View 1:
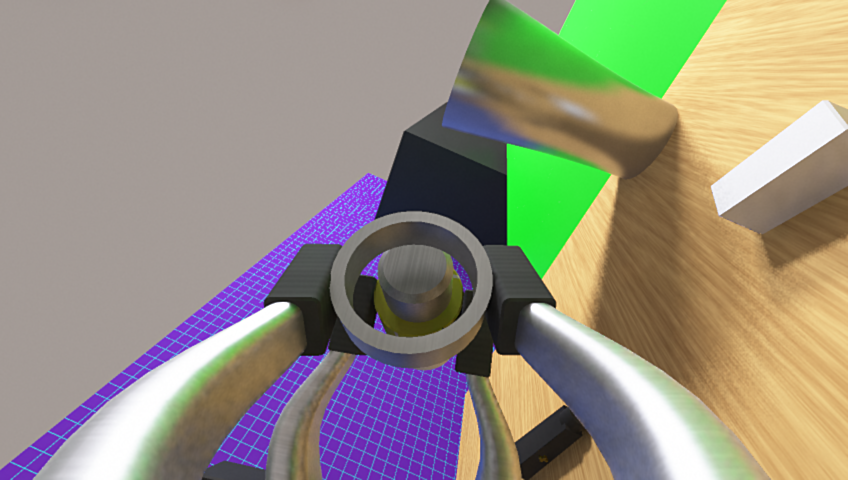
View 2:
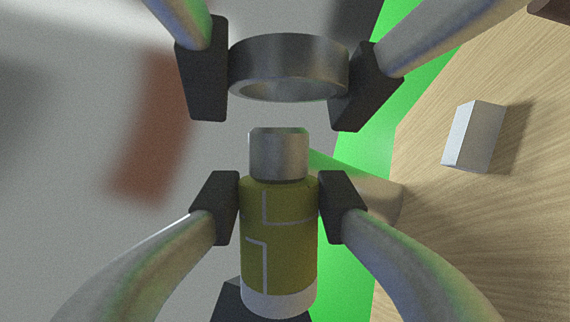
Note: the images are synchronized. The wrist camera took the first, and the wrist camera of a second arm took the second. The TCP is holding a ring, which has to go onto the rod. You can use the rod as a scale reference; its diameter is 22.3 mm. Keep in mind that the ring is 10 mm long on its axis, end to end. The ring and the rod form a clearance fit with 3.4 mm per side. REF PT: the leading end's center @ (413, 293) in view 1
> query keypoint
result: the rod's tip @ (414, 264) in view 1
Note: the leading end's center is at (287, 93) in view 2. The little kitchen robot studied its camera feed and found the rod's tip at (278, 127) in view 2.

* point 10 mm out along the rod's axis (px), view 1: (412, 246)
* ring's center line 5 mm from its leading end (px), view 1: (412, 283)
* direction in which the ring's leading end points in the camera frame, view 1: [0.02, 0.59, 0.81]
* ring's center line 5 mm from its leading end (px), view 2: (287, 76)
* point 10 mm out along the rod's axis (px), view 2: (278, 99)
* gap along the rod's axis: 10.2 mm
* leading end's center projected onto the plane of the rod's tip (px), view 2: (287, 127)
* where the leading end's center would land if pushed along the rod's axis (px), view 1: (415, 309)
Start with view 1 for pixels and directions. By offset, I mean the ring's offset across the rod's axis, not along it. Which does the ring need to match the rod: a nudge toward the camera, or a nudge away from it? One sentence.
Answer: It needs a nudge away from the camera.
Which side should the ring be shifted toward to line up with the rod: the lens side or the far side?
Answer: the far side
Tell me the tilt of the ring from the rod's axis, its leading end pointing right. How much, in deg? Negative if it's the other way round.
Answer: -2
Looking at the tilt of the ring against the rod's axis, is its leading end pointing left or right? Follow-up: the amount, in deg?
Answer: left, 2°
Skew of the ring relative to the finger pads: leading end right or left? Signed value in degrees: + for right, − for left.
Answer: 3
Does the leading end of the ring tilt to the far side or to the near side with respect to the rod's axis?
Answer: near side
